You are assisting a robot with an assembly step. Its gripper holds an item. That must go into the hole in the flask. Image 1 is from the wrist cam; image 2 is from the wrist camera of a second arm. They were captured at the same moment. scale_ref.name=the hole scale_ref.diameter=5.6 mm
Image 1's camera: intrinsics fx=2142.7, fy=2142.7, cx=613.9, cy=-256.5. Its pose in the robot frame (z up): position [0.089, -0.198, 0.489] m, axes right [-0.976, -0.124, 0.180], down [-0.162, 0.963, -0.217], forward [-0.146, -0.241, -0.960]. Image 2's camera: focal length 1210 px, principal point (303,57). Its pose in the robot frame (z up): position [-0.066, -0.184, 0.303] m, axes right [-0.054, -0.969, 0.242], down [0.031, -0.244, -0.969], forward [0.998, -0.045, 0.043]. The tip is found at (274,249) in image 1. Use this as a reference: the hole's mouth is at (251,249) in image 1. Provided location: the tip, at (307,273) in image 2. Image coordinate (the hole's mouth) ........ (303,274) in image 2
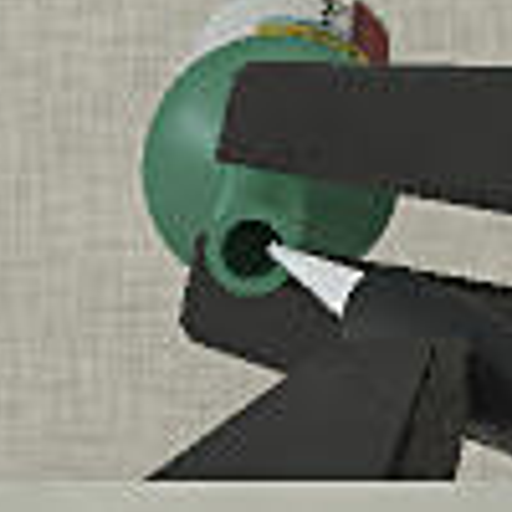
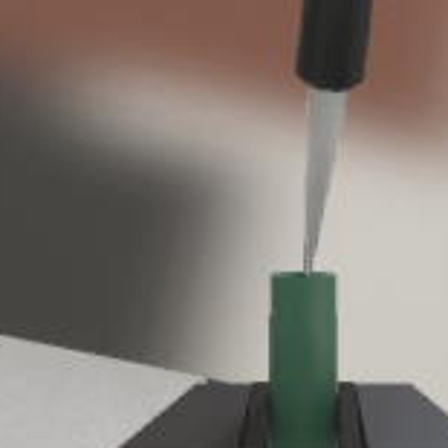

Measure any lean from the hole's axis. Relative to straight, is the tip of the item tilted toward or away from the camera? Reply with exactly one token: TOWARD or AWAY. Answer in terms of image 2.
AWAY
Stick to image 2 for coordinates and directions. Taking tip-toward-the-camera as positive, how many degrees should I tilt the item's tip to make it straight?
23 degrees
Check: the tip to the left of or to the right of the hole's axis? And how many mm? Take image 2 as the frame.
0.5 mm right
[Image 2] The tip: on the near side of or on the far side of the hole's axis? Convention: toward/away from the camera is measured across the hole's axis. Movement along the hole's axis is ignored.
Near side
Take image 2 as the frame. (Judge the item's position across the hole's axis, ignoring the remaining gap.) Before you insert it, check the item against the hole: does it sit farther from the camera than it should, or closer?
Closer
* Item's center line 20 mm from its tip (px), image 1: (358,298)
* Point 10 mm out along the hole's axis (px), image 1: (244,278)
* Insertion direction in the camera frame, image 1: [-0.10, -0.01, 0.99]
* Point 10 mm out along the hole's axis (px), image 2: (303,193)
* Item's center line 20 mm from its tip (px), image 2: (324,123)
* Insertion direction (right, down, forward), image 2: [0.00, 1.00, -0.07]
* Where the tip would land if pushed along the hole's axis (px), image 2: (307,276)
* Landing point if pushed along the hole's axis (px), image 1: (274,248)
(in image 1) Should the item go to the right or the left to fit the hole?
It should go to the left.
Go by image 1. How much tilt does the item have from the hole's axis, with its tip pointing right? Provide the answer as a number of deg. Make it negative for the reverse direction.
-24
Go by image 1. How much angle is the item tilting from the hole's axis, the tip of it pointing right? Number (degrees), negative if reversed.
-24
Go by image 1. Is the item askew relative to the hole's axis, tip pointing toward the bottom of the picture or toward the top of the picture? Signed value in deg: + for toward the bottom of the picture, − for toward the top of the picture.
1
